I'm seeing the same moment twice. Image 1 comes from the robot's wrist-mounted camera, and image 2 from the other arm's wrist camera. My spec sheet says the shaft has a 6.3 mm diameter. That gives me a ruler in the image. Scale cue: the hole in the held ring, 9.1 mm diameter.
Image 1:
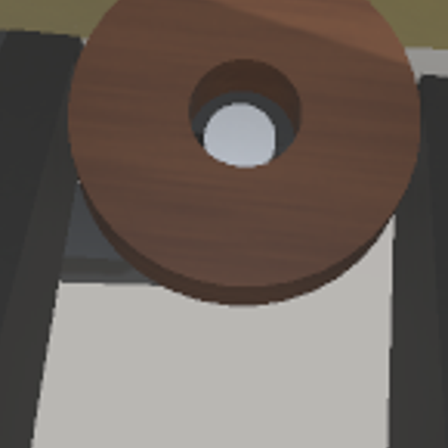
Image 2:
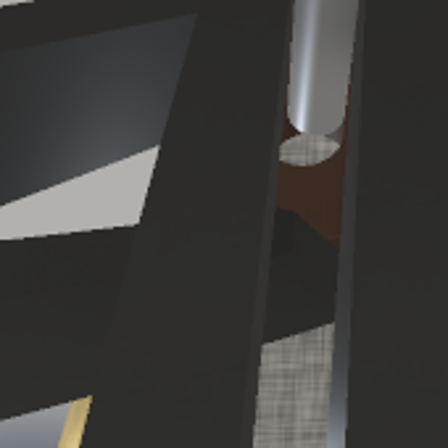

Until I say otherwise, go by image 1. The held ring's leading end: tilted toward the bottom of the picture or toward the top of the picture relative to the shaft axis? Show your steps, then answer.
Leading end at (241, 141)
10 mm back along its center line: (246, 100)
If it were straight, that would be at (245, 114)
The difference has a component of 14.8 px toward the top of the picture
At about 12.57 px/mm, that's 14.8 / 12.57 = 1.2 mm
Its back end leans asin(1.2 / 10) = 7° that way, so its leading end points toward the bottom of the picture
So: down

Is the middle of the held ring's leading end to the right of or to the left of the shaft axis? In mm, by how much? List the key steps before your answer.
Leading end at (241, 141), shaft at (240, 138)
Gap along the axis ≈ 4.3 mm
Pushed straight on, it lands at (240, 151)
Its miss has a component of 0.7 px to the right
Scale that way ≈ 11.43 px/mm
Offset = 0.7 / 11.43 = 0.1 mm
So: right, 0.1 mm

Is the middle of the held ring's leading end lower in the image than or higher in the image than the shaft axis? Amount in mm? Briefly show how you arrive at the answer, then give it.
Leading end at (241, 141), shaft at (240, 138)
Gap along the axis ≈ 4.3 mm
Pushed straight on, it lands at (240, 151)
Its miss has a component of 13.0 px toward the bottom of the picture
Scale that way ≈ 11.27 px/mm
Offset = 13.0 / 11.27 = 1.2 mm
So: lower, 1.2 mm

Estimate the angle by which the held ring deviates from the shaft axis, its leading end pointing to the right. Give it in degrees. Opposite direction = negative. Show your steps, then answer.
Leading end at (241, 141)
10 mm back along its center line: (246, 100)
If it were straight, that would be at (245, 114)
The difference has a component of 1.5 px to the right
At about 12.82 px/mm, that's 1.5 / 12.82 = 0.1 mm
Its back end leans asin(0.1 / 10) = 1° that way, so its leading end points to the left
So: -1

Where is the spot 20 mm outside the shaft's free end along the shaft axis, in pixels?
(246, 82)

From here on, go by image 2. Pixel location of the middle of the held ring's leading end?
(304, 131)

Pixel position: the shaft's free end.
(316, 112)

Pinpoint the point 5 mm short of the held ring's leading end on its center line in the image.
(307, 155)

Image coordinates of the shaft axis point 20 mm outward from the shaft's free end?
(307, 203)

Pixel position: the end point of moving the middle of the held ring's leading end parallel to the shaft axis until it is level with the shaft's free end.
(305, 109)
